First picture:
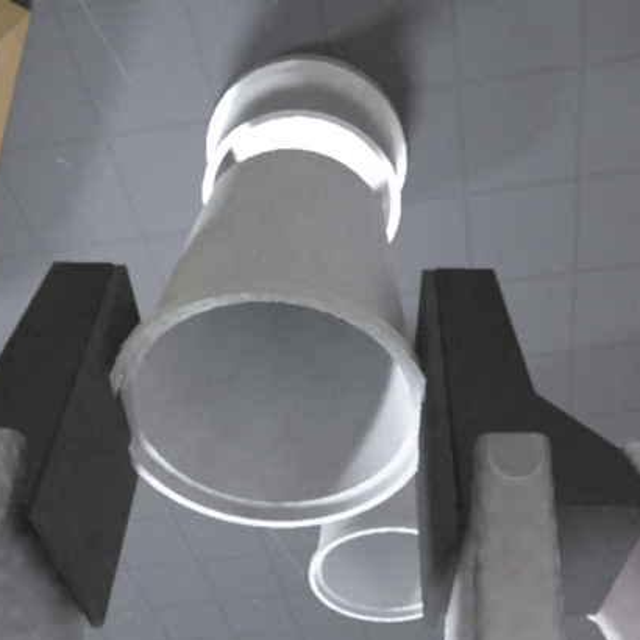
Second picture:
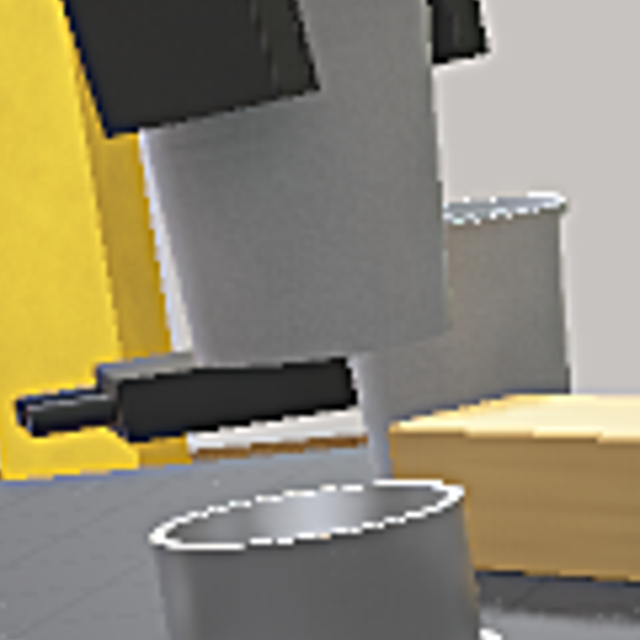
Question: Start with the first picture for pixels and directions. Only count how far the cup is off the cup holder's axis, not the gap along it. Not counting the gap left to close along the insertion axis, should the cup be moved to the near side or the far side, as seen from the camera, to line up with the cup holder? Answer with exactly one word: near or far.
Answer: far
